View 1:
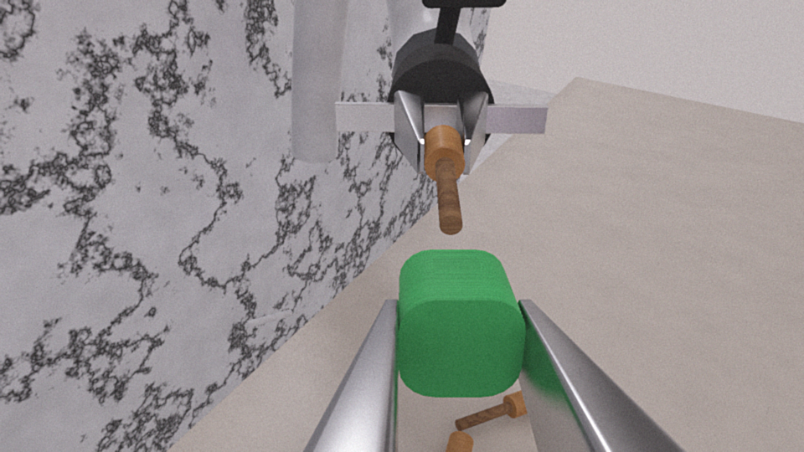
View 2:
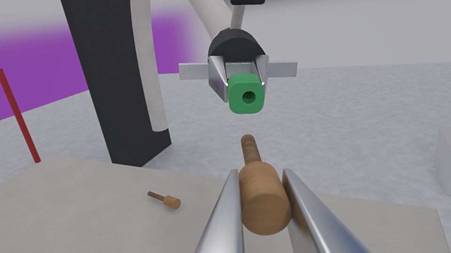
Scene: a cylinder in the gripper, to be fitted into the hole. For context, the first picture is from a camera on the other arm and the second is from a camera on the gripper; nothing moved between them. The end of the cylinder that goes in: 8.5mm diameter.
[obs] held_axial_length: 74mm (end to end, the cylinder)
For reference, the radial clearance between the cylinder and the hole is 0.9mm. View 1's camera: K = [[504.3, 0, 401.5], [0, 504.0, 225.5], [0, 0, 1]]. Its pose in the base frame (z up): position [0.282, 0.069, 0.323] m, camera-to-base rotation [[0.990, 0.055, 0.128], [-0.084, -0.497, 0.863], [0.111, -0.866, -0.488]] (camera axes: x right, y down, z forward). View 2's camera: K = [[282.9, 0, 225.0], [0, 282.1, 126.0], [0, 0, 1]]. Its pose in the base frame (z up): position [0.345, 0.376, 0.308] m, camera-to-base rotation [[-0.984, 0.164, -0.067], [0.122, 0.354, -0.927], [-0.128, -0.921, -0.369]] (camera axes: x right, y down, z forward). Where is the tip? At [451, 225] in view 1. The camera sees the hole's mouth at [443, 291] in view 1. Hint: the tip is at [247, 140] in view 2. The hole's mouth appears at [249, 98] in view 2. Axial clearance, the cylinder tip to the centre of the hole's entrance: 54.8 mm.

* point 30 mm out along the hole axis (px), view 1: [436, 241]
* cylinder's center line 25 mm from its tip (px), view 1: [447, 191]
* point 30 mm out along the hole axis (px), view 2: [254, 114]
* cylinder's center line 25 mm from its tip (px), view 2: [252, 157]
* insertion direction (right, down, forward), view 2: [-0.04, -0.46, 0.89]
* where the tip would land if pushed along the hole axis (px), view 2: [239, 105]
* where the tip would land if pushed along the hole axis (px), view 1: [469, 310]
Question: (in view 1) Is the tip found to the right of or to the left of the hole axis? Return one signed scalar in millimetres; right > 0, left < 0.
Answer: 5.7
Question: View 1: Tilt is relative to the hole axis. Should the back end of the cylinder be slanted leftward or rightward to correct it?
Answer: It should be slanted leftward.
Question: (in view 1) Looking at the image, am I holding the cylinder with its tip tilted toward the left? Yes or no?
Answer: Yes
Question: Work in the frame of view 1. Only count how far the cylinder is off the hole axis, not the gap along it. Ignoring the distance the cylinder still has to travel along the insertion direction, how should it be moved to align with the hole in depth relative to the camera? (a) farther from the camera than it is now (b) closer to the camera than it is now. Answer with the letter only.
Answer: b
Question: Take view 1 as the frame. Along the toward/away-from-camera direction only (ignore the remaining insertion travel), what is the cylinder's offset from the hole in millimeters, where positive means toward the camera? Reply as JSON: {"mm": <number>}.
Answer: {"mm": -6.9}
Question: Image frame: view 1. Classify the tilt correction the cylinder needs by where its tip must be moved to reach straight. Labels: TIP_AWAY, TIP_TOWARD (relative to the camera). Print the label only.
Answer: TIP_TOWARD
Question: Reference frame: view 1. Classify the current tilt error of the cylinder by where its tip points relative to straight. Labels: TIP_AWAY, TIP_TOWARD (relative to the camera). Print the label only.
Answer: TIP_AWAY
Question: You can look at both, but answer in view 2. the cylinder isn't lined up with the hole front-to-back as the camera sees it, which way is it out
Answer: back, away from the camera
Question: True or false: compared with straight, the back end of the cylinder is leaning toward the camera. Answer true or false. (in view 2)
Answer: true
